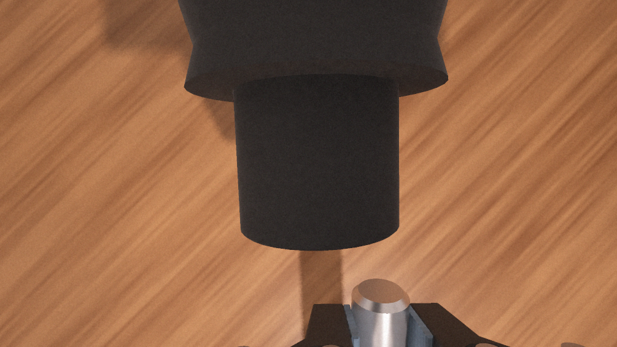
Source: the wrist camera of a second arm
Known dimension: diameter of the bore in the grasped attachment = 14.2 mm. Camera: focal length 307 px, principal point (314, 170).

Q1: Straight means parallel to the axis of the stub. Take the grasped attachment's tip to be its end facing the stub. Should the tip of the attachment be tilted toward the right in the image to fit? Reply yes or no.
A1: no

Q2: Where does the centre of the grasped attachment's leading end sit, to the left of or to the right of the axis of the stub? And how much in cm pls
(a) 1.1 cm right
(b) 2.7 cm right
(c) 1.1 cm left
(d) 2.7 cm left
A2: c

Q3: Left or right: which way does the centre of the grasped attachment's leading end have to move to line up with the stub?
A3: right

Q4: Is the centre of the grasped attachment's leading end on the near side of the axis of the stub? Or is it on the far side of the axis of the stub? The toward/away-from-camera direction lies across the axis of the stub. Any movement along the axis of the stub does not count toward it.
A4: near side

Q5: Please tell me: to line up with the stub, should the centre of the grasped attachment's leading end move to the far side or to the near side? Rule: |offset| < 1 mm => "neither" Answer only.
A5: far side

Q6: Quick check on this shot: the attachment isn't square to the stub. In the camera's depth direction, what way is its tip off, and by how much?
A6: Toward the camera, 4°

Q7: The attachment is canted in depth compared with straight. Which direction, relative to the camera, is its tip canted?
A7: Toward the camera
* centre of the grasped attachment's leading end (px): (319, 223)
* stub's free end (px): (380, 290)
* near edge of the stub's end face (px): (381, 303)
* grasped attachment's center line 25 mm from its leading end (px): (314, 28)
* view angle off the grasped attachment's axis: 74°
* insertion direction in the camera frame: [0.00, 0.99, 0.17]
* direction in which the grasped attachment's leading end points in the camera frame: [0.03, 0.99, 0.10]
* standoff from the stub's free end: 2.7 cm
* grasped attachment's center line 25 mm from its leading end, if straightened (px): (321, 23)
